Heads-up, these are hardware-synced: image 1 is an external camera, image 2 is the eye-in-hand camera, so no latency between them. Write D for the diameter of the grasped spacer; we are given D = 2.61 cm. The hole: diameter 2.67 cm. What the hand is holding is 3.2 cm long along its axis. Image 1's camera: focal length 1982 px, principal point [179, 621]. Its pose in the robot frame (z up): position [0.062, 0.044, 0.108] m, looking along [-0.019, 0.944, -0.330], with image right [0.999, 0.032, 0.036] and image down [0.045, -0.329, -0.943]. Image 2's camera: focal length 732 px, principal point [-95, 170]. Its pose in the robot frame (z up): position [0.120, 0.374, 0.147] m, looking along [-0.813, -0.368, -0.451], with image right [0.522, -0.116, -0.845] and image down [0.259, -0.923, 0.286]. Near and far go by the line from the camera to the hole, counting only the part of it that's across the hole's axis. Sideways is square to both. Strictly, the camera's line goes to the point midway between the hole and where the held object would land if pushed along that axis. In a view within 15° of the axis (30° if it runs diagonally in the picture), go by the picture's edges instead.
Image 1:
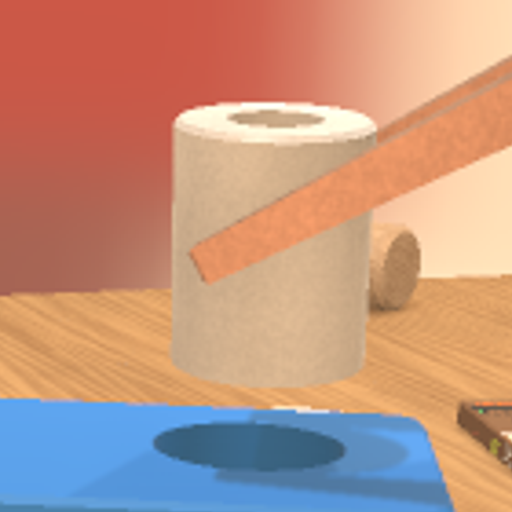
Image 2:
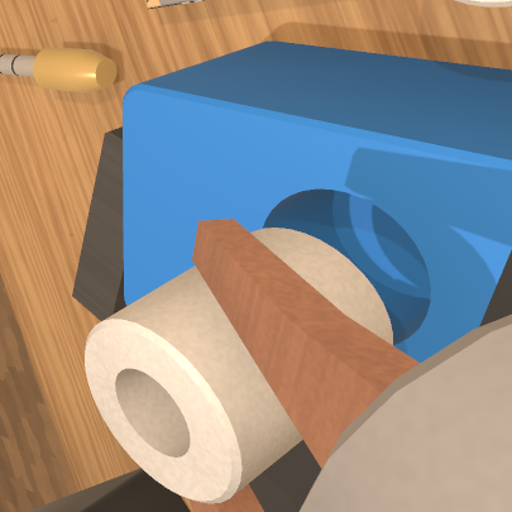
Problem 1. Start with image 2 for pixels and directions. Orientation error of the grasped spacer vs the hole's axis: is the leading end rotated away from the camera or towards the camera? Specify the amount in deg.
Towards, 4.3 deg

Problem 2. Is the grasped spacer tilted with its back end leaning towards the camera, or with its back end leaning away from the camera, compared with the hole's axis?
Away

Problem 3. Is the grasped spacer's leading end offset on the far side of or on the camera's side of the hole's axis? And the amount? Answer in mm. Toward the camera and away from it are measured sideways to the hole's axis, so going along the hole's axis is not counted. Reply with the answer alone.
Camera's side, 0.4 mm

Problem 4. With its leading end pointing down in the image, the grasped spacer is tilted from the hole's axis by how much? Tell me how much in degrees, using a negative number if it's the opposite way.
-2.1

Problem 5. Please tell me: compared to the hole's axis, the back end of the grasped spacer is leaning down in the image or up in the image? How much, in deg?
Down, 2.1 deg

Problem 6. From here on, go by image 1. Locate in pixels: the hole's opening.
[249, 445]

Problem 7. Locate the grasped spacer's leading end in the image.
[267, 359]

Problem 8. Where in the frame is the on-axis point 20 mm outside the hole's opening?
[256, 300]

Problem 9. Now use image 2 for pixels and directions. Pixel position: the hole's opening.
[337, 269]

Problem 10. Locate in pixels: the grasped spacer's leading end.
[301, 308]

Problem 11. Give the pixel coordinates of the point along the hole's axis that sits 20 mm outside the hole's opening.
[258, 316]

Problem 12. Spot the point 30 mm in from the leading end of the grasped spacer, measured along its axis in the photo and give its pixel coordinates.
[160, 405]

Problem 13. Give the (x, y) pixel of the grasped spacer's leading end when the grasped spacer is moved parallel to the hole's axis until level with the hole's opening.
[348, 279]

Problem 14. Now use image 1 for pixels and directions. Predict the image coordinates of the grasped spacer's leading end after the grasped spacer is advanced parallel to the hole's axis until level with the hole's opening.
[262, 448]

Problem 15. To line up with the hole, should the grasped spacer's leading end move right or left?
Left

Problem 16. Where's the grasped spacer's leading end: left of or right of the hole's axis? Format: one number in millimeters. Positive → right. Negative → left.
1.9
